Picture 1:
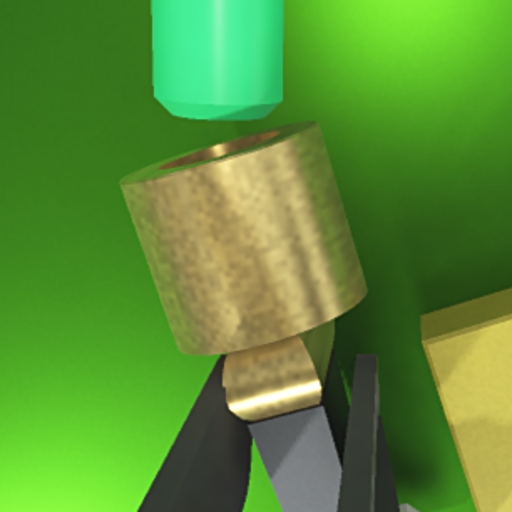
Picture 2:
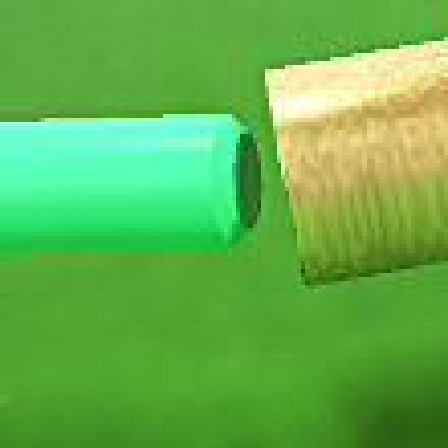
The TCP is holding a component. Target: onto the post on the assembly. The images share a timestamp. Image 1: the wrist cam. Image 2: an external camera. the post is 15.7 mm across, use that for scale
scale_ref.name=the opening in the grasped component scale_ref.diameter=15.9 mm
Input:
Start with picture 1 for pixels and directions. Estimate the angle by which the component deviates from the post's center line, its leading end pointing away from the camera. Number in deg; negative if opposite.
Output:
3

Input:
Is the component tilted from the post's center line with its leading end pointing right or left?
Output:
Left

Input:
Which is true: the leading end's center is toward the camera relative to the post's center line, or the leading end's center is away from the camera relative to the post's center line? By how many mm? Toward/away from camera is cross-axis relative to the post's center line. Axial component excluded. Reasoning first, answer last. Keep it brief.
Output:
Picture 1: leading end at (219, 150), post at (218, 114)
Picture 2: leading end at (284, 180), post at (247, 180)
Let g be the gap along the axis, d the offset away from picture 1's camera, and s the offset to the right in picture 1
s ≈ 0.0 mm
In picture 1 it looks 4.3 mm out along the axis: 0.99 g - 0.11 d = 4.3
In picture 2 it looks 0.1 mm across the axis (down is positive): 0.94 d - 0.34 s = 0.1
Solving: g = 4.4 mm, d = 0.1 mm
Answer: Away, 0.1 mm
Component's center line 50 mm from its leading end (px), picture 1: (332, 503)
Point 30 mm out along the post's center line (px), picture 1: (220, 346)
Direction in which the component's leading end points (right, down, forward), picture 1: [-0.27, -0.91, -0.31]
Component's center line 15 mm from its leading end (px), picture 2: (410, 156)
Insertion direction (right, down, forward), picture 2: [-1.00, 0.03, 0.09]
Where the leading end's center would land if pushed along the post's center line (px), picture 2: (247, 181)
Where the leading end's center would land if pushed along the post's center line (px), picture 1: (218, 114)

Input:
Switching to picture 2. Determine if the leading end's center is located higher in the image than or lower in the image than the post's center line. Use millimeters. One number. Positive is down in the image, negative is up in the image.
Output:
0.1
